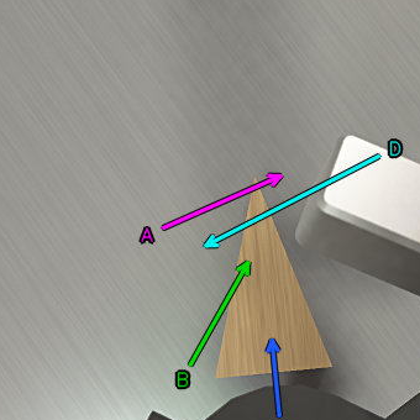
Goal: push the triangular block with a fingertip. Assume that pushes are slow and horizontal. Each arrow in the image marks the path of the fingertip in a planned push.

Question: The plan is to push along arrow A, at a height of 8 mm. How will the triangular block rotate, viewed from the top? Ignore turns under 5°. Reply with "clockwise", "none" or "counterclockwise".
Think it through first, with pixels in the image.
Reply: The push goes from (163, 227) to (280, 176).
In the image, it goes mostly right.
The center of mass is at (267, 304).
The push's line passes above the center of mass.
Pushing right, above the center of mass, turns it clockwise.
Answer: clockwise
